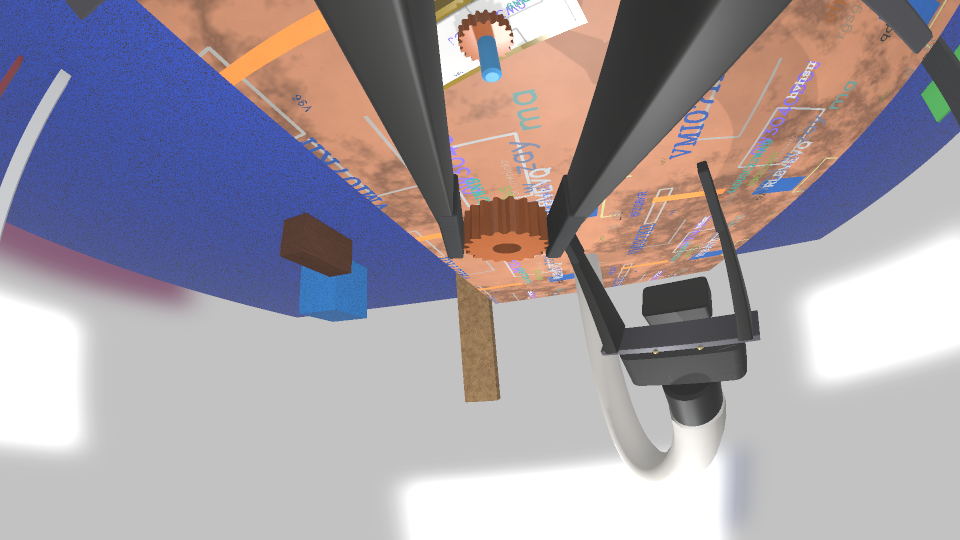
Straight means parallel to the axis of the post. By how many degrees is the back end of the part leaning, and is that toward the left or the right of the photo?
4.1°, toward the left.

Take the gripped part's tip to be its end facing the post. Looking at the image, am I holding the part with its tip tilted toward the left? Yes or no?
No

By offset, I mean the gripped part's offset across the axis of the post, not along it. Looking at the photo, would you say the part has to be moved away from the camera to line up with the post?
Yes

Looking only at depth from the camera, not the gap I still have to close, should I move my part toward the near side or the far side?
Toward the far side.

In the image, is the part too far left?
Yes

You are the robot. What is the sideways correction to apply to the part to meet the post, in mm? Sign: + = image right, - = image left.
+2.6 mm

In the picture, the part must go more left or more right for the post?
More right
